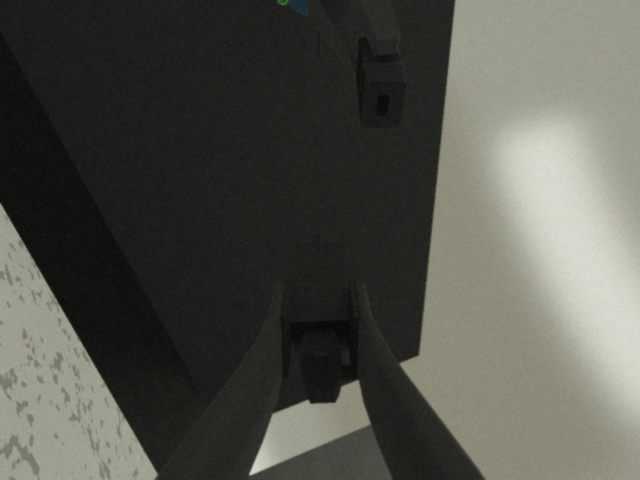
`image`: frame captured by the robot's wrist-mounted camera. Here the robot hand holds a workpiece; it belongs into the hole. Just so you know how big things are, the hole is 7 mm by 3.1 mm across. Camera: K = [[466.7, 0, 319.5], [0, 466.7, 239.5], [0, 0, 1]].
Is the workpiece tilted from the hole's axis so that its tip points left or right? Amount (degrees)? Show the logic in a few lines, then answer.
Tip at (317, 241)
30 mm back along its center line: (320, 334)
If it were straight, that would be at (318, 337)
The difference has a component of 2.6 px right
At about 4.04 px/mm, that's 2.6 / 4.04 = 0.6 mm
Its tail end leans asin(0.6 / 30) = 1° that way, so its tip points left
Answer: 1 degree left
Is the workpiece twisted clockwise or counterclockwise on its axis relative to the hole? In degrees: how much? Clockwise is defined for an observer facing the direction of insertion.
2 degrees counterclockwise
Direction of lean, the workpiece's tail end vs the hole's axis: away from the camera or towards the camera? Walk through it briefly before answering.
If it were straight, the workpiece would be seen about 52° from end-on
It's seen about 49° from end-on
Its tail end leans 52 - 49 = 3° towards the camera, so its tip points away from the camera
Answer: towards
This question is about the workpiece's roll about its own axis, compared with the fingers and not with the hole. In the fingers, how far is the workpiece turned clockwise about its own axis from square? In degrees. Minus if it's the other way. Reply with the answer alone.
-2
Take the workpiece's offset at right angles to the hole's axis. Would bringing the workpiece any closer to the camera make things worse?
No
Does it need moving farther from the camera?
No.
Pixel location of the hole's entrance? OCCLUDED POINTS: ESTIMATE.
(382, 105)
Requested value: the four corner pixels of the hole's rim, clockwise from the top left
(378, 95), (389, 94), (386, 115), (375, 115)
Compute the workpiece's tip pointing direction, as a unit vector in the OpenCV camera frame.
[-0.03, -0.76, 0.65]
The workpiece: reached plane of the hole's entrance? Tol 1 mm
no
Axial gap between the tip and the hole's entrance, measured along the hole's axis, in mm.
27.8 mm
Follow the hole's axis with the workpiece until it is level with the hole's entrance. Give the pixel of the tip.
(317, 173)
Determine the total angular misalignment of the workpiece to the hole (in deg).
3
